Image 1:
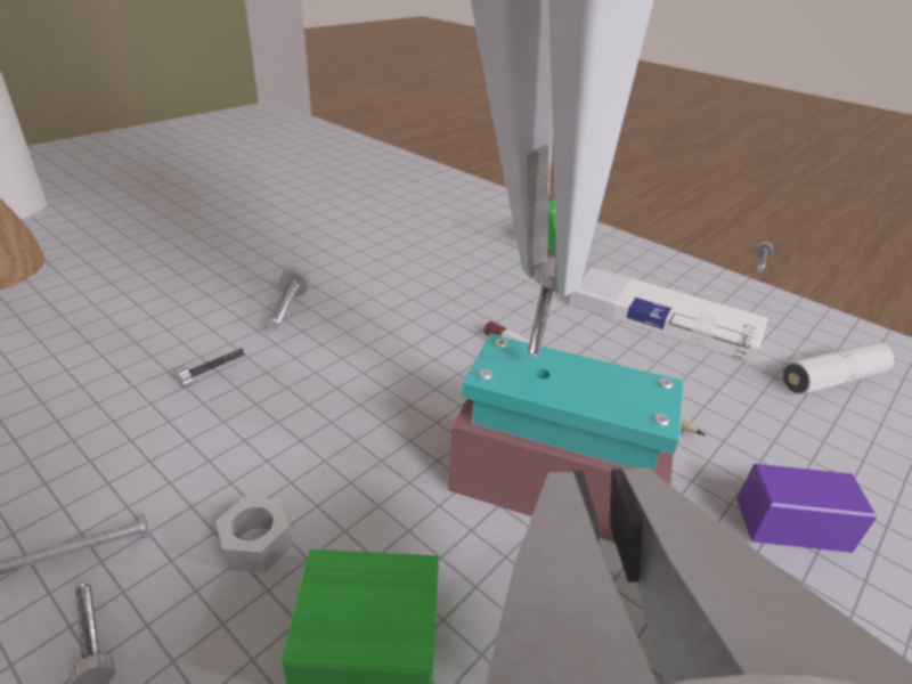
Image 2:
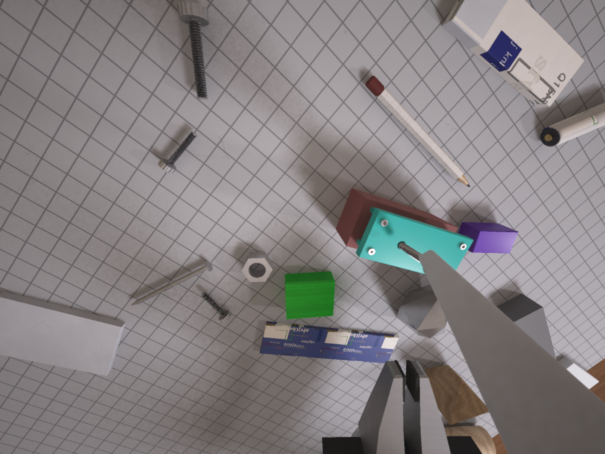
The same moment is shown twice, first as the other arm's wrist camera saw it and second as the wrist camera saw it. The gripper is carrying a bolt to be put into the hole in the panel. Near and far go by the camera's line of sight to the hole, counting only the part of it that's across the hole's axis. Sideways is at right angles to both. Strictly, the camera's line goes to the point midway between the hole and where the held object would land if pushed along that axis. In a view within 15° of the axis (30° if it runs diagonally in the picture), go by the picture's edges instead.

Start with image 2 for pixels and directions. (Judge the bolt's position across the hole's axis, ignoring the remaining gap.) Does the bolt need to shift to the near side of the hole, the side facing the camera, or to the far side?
far
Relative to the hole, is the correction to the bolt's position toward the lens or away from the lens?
Away from the lens
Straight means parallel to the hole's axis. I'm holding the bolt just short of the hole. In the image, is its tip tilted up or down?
Down
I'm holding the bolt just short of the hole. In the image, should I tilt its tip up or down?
Up
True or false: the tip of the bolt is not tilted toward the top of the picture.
True
